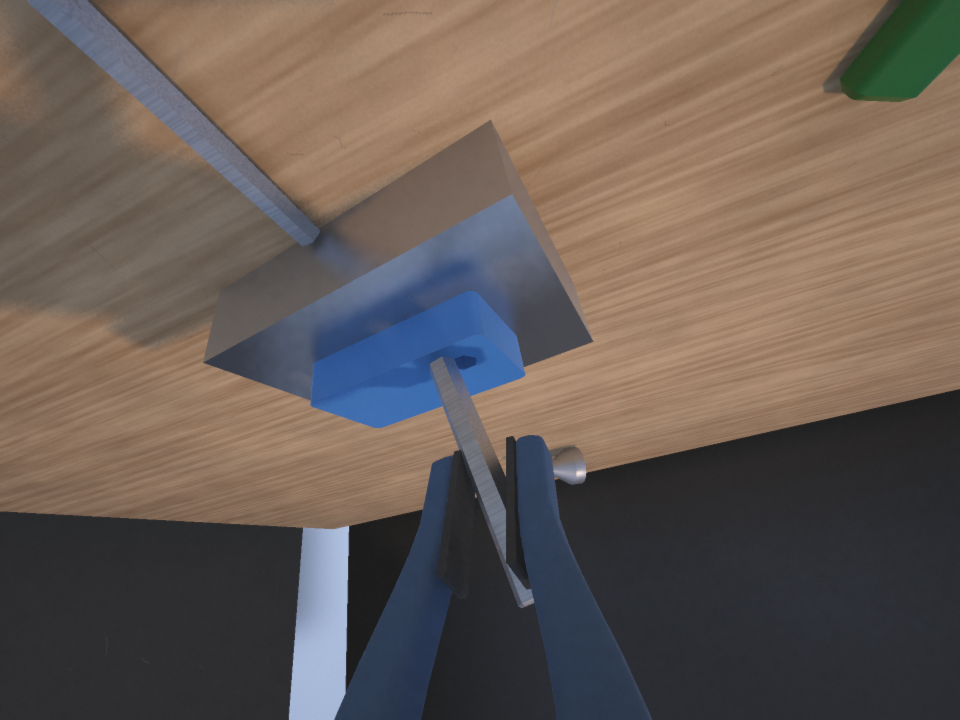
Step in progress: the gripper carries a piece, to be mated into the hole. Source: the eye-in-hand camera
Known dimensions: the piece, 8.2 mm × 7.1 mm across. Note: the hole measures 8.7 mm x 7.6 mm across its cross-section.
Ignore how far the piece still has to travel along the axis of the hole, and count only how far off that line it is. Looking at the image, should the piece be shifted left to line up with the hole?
No
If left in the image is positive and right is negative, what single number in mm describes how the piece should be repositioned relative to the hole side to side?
-6.5 mm
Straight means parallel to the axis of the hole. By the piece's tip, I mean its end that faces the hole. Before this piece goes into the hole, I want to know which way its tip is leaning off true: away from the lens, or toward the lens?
Away from the lens
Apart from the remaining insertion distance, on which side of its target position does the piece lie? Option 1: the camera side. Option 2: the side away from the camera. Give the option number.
1
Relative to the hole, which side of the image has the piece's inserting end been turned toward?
Left
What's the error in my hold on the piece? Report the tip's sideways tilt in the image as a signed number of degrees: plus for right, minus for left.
-13°
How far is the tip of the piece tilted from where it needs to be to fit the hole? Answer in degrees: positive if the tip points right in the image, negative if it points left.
-13°
